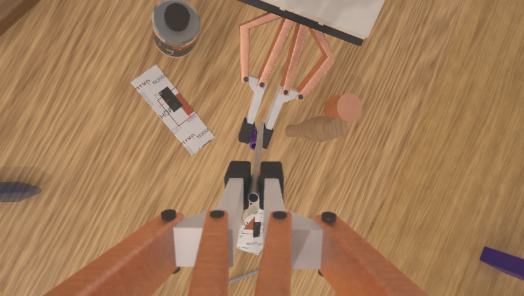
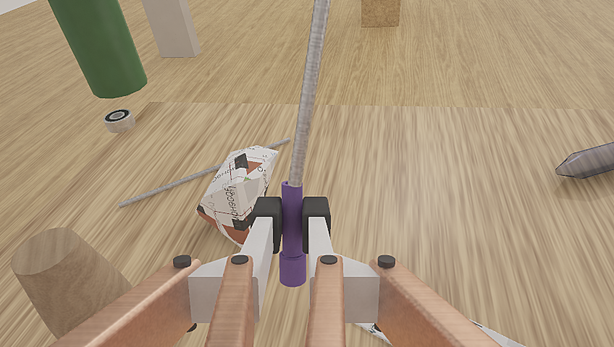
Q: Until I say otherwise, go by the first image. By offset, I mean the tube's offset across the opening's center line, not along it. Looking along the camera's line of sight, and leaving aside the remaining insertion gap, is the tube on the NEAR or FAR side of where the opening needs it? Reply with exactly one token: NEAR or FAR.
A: NEAR
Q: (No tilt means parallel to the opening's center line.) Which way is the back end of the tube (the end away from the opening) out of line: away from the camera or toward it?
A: Toward it
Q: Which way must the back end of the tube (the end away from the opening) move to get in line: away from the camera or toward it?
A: Away from the camera
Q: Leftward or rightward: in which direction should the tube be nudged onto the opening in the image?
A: Leftward
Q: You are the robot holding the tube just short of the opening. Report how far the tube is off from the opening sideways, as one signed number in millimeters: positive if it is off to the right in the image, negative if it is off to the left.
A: +11 mm
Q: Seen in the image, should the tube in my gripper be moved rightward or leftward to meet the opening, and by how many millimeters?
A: Leftward, 11 mm
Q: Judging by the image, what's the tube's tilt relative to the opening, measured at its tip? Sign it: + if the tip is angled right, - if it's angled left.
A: 4°
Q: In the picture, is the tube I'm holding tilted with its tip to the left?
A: No
